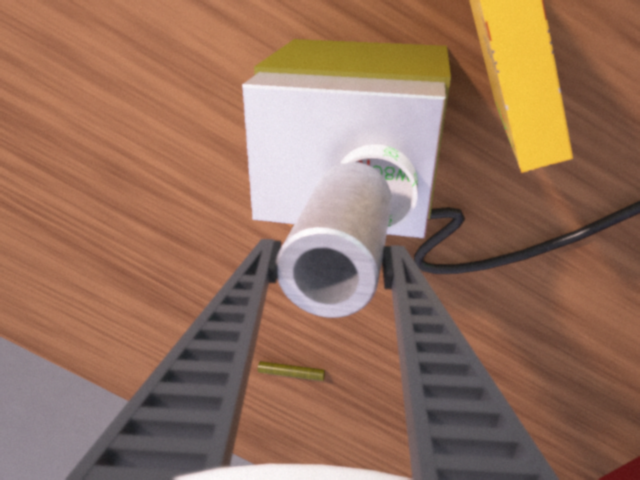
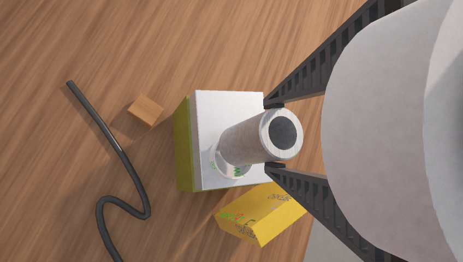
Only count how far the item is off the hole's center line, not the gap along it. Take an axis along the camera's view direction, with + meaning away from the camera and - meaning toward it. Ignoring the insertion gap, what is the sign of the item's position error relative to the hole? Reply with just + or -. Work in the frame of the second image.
+
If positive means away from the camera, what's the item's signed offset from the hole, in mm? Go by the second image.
+1.7 mm
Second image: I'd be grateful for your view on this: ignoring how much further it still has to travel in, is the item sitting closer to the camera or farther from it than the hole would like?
farther
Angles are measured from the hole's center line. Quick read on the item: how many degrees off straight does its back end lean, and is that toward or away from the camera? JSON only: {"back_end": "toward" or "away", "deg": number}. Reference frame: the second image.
{"back_end": "away", "deg": 4}
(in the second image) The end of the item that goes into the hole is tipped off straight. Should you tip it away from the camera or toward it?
away
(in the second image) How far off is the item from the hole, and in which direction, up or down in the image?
6.9 mm up
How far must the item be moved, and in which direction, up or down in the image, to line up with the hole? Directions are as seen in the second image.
6.9 mm down
